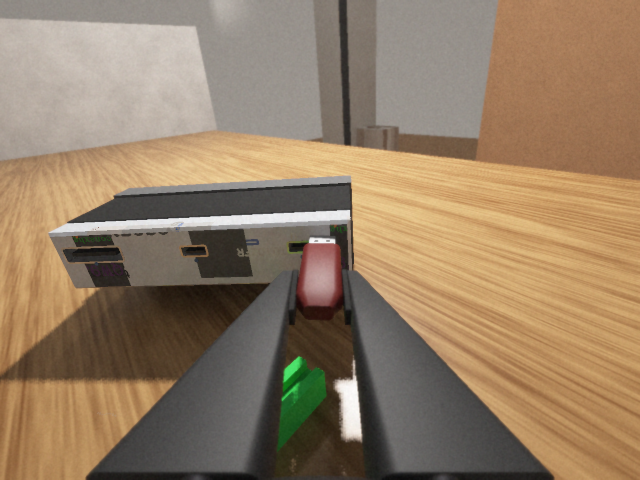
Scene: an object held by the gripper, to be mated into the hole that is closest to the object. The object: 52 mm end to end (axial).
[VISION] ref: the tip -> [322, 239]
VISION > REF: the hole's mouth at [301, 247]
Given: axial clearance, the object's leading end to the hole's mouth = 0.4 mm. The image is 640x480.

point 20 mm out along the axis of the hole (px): [295, 268]
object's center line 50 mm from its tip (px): [318, 309]
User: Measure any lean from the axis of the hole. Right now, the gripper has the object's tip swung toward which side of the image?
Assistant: Left
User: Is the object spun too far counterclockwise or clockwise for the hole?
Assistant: Clockwise
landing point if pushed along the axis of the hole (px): [322, 239]
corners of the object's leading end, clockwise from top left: [309, 235], [335, 235], [335, 244], [309, 243]
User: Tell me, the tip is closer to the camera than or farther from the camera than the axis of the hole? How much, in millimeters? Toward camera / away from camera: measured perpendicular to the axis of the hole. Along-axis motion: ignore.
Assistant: closer, 6.3 mm
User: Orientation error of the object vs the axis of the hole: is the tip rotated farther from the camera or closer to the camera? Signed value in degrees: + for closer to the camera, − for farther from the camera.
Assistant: 1
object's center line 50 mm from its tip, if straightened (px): [313, 306]
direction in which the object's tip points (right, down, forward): [0.03, -0.46, 0.89]
